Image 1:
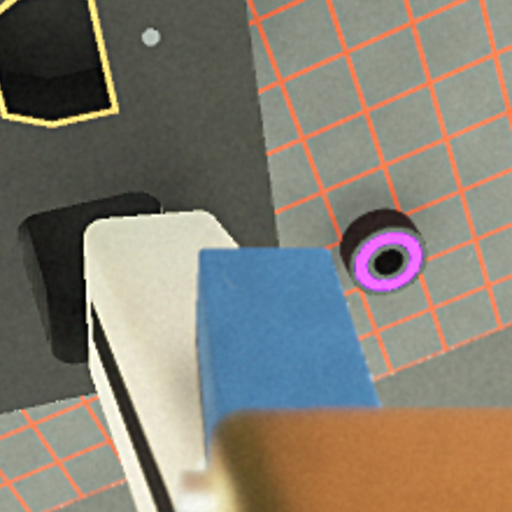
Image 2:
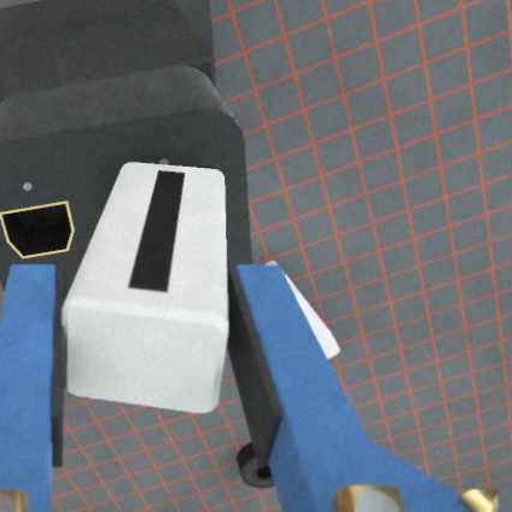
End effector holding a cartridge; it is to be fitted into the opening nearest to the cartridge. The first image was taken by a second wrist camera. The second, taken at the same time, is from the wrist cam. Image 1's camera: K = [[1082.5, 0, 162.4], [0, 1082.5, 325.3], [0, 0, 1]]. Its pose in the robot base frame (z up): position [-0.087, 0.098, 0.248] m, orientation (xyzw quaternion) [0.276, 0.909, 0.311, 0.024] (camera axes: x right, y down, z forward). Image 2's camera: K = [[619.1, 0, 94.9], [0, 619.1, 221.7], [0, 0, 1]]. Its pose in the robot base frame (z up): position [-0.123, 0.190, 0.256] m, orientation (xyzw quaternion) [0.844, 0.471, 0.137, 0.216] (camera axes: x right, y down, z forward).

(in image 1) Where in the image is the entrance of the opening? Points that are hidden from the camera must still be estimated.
(104, 282)

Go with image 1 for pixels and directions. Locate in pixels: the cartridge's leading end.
(151, 296)

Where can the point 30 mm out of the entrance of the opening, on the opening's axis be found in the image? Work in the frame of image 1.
(126, 426)

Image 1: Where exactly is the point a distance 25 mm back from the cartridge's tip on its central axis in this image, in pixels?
(196, 379)

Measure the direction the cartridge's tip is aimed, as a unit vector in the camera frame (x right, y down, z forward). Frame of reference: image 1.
[-0.21, -0.39, 0.90]

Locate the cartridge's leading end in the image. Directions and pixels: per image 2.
(170, 199)

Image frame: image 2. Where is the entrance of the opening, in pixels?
(170, 209)

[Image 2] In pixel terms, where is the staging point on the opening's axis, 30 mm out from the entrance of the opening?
(190, 280)

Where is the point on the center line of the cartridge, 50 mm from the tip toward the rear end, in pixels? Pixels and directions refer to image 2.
(147, 321)

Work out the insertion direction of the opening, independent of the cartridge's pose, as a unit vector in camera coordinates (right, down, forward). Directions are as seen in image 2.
[-0.03, -0.49, 0.87]

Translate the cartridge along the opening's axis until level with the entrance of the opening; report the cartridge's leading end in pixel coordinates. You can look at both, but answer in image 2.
(166, 188)

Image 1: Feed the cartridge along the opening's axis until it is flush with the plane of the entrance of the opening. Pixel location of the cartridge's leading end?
(146, 271)

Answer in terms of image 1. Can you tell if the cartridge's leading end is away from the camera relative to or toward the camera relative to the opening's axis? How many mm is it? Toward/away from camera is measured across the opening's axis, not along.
toward, 0.4 mm

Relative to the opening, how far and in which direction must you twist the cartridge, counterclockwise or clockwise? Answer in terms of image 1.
Twist it 11° counterclockwise.

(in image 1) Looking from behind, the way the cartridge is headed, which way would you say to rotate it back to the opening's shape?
Counterclockwise.

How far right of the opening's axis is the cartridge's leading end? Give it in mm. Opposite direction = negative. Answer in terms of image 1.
+5.8

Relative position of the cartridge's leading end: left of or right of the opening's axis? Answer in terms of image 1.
right

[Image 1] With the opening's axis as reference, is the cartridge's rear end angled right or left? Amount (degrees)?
right, 6 deg

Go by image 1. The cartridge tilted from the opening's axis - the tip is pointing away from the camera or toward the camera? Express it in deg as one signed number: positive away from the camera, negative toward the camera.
+11

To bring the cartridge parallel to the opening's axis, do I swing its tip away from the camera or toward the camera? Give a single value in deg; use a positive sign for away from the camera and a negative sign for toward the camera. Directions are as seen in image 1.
-11

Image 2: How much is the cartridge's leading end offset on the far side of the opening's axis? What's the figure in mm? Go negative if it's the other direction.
-5.8

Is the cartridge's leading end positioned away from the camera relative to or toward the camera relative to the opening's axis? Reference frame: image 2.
toward
